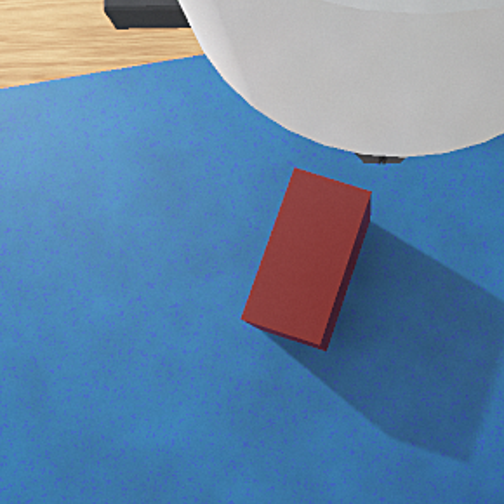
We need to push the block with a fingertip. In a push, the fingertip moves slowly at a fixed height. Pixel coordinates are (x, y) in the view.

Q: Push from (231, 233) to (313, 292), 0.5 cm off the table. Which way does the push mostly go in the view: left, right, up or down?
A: right

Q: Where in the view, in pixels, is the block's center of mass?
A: (311, 265)

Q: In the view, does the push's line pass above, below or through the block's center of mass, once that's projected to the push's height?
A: Below it

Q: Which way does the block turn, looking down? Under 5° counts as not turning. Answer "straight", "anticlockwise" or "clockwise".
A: anticlockwise
